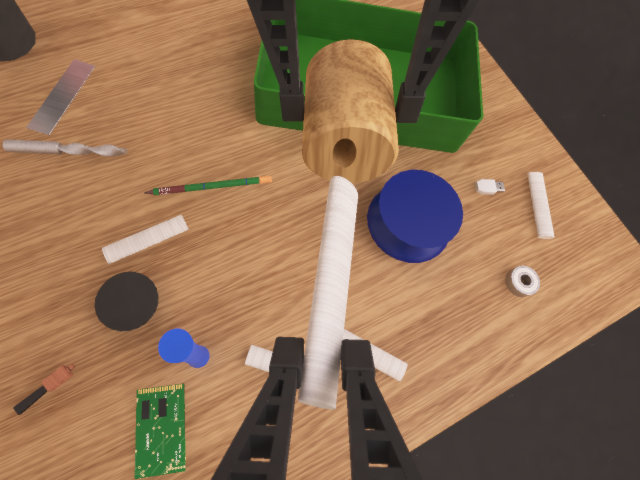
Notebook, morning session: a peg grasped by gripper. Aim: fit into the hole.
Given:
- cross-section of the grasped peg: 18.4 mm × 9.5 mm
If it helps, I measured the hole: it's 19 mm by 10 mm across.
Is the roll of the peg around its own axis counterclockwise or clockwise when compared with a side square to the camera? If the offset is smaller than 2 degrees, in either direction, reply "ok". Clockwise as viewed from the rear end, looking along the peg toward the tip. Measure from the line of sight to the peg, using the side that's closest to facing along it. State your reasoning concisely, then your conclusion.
Across its tip, its midline runs from x=333, y=191 to x=355, y=187
Square to the camera, that would run from x=332, y=188 to x=355, y=190
So it's rolled about 27° counterclockwise
Answer: counterclockwise
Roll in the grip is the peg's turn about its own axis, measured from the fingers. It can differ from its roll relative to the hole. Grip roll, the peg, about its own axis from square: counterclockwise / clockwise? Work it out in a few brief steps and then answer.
Across its tip, its midline runs from x=333, y=191 to x=355, y=187
Square in the fingers, that would run from x=332, y=188 to x=355, y=190
So it's rolled about 26° counterclockwise
Answer: counterclockwise
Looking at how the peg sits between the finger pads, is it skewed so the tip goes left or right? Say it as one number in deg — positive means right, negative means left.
6
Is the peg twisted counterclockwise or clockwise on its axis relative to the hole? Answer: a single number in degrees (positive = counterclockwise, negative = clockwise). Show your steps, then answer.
Across its tip, its midline runs from x=333, y=191 to x=355, y=187
Matched to the hole, that would run from x=332, y=188 to x=355, y=190
So it's rolled about 26° counterclockwise
Answer: 26
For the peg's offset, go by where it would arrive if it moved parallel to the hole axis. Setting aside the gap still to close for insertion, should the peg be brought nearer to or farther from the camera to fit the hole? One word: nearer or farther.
nearer
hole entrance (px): x=344, y=153
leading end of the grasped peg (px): x=344, y=189
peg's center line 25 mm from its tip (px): x=337, y=244
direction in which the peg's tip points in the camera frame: [0.14, -0.87, 0.47]
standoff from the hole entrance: 16.6 mm
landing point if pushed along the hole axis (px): x=343, y=156
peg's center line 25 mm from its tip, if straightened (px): x=344, y=245
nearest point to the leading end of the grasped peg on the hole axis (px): x=344, y=186
